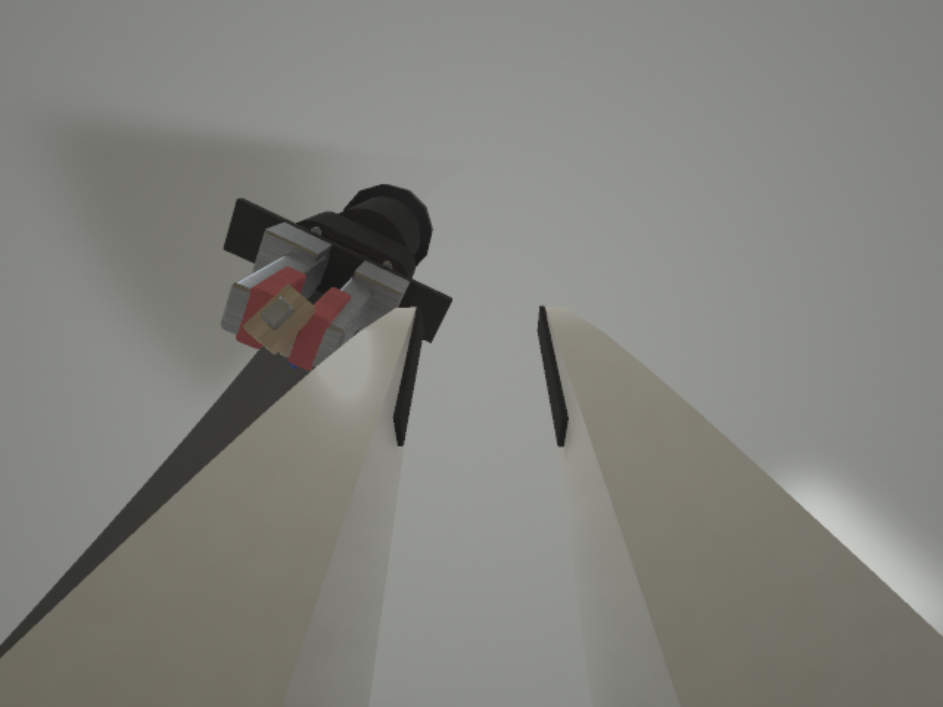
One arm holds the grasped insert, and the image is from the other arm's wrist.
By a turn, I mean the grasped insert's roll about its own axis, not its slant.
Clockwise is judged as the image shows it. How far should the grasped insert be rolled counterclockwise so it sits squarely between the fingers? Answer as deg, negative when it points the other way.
18
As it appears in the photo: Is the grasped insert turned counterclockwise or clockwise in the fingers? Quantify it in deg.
clockwise, 18°
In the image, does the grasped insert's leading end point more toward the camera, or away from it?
toward
